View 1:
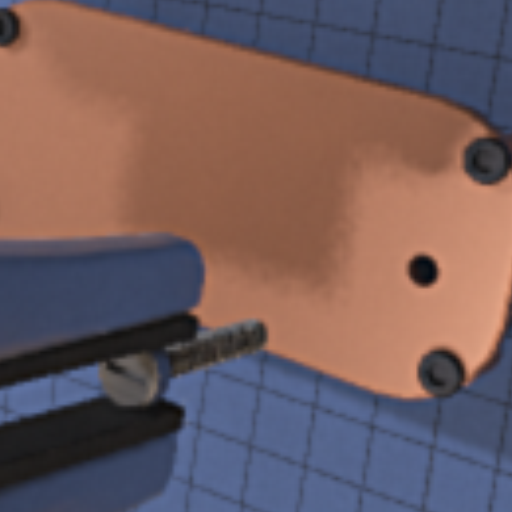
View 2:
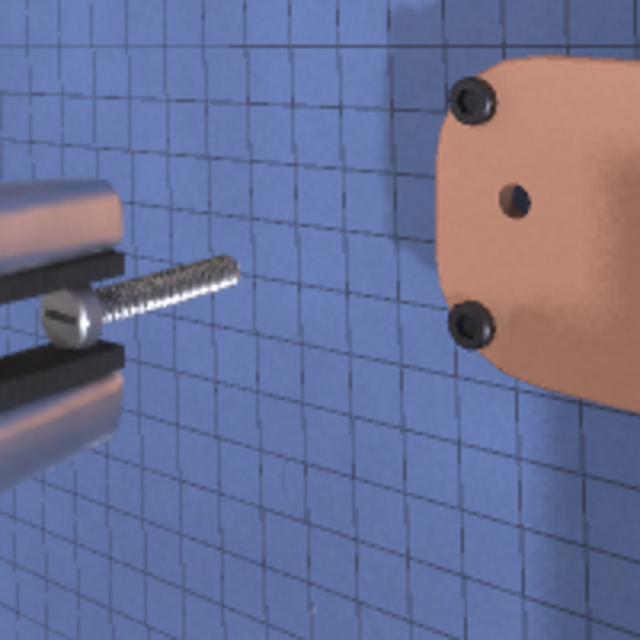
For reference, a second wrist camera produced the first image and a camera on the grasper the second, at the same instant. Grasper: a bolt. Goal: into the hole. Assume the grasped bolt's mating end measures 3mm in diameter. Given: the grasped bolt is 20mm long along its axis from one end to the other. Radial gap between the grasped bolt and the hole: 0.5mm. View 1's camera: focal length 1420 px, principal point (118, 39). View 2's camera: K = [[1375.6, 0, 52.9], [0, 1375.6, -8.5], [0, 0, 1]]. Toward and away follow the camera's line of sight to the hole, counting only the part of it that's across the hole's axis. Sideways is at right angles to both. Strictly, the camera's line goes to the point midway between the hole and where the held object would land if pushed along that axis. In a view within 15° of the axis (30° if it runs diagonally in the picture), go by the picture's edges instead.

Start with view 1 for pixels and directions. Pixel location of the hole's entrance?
(422, 270)
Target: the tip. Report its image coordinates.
(255, 335)
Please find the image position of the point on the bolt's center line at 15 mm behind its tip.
(163, 361)
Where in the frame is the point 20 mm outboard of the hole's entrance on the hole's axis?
(350, 298)
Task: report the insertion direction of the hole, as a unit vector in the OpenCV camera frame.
[0.56, -0.01, 0.83]
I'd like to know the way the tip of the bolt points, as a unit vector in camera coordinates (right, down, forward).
[0.57, 0.03, 0.82]
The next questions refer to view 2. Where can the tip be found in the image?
(228, 270)
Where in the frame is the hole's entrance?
(514, 201)
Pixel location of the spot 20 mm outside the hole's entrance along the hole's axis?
(405, 224)
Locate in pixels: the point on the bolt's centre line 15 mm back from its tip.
(108, 303)
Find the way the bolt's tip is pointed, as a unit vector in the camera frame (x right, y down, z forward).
[0.75, -0.05, 0.66]
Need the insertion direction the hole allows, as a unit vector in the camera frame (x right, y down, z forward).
[0.76, -0.02, 0.65]
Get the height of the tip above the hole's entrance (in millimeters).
44 mm
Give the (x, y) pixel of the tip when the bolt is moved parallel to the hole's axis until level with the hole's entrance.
(501, 210)
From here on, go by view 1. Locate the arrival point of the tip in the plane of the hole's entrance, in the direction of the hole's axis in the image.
(437, 264)
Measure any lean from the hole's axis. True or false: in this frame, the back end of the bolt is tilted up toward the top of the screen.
True
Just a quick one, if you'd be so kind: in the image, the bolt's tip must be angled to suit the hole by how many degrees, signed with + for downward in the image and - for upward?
-2°
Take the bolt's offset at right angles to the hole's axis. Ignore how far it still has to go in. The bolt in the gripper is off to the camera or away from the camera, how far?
To the camera, 2 mm.
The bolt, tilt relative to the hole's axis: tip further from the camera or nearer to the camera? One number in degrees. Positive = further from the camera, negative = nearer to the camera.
0
